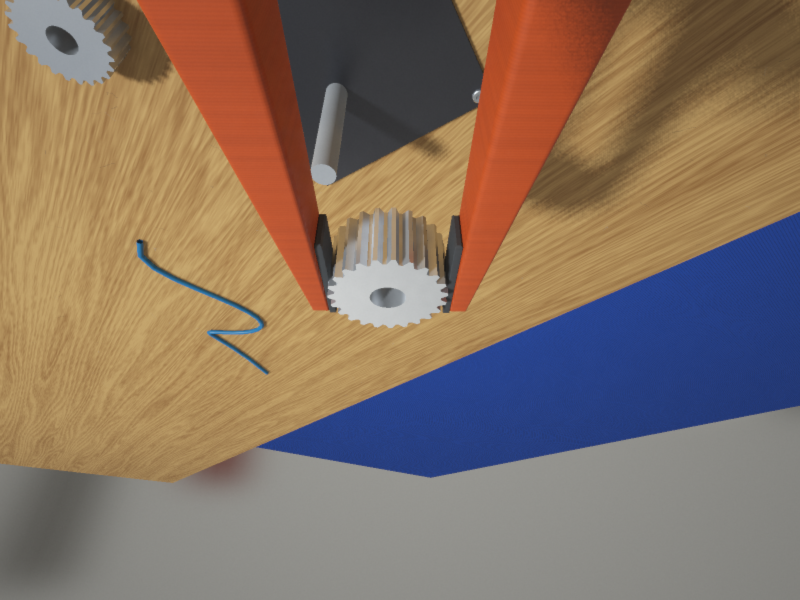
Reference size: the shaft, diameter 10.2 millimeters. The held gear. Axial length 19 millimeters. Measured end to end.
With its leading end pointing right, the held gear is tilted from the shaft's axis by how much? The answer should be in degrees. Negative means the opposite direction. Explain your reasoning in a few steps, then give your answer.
Leading end at [388, 248]
10 mm back along its center line: [388, 273]
If it were straight, that would be at [388, 273]
The difference has a component of 0.2 px right
At about 3.25 px/mm, that's 0.2 / 3.25 = 0.1 mm
Its rear end leans asin(0.1 / 10) = 1° that way, so its leading end points left
Answer: -1

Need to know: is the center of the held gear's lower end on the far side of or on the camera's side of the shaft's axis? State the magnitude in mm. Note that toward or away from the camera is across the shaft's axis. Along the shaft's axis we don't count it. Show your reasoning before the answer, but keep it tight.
Leading end at [388, 248], shaft at [323, 174]
Gap along the axis ≈ 44.6 mm
Pushed straight on, it lands at [391, 158]
Its miss has a component of 25.6 px towards the camera
Scale that way ≈ 2.1 px/mm
Offset = 25.6 / 2.1 = 12.2 mm
Answer: 12.2 mm to the camera's side

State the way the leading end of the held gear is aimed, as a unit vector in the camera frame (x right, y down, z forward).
[0.00, -0.83, 0.55]
